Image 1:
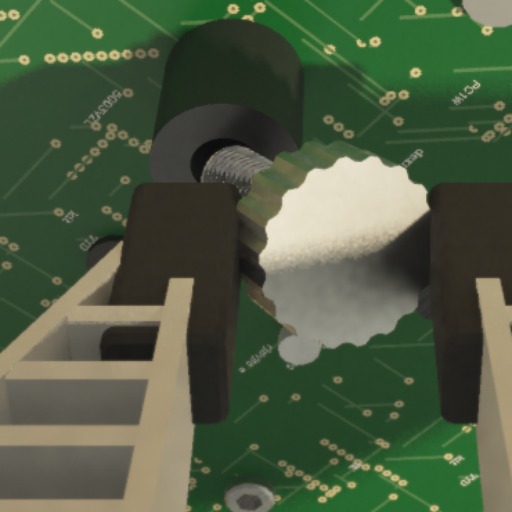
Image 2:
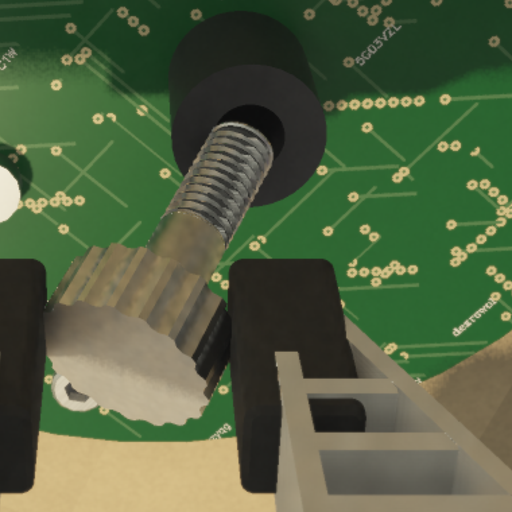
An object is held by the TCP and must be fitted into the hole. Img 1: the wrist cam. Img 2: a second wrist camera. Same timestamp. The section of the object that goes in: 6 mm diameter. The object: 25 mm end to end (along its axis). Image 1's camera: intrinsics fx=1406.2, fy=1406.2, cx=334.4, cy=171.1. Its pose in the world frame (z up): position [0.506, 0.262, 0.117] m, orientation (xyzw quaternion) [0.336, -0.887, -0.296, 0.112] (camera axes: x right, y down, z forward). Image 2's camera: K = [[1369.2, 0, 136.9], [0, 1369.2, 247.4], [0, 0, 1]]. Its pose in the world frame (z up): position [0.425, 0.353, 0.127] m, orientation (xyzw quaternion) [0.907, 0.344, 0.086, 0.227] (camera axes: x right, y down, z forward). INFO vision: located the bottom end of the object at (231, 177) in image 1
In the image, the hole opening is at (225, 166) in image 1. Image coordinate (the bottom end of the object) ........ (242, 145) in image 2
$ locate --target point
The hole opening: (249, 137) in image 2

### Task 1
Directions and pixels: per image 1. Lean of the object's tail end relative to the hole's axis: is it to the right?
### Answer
yes
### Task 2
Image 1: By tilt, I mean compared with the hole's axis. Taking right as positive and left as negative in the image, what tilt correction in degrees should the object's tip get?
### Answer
21°
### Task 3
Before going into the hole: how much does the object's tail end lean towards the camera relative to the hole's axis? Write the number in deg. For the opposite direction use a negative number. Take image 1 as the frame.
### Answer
26
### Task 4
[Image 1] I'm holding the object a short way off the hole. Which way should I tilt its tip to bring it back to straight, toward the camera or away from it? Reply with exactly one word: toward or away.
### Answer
toward
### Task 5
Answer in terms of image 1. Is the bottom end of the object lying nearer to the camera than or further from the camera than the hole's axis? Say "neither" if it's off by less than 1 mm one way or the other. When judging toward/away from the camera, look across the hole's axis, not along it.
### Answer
neither
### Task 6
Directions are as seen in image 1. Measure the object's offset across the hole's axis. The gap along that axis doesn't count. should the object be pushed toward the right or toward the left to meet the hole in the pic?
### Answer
toward the left
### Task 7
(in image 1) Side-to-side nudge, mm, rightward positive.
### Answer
-1 mm
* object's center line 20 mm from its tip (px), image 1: (324, 236)
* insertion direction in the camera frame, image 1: [0.00, -0.60, 0.80]
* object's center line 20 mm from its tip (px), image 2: (147, 318)
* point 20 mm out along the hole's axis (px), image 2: (268, 246)
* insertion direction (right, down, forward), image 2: [0.00, -0.47, 0.88]
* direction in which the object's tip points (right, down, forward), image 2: [0.41, -0.71, 0.57]
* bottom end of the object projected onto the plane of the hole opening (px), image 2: (241, 138)
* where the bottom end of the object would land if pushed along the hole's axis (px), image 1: (232, 166)
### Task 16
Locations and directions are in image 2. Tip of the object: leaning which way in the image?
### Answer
Right
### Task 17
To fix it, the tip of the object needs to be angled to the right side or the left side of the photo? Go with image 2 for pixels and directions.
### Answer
It needs to be angled to the left side.
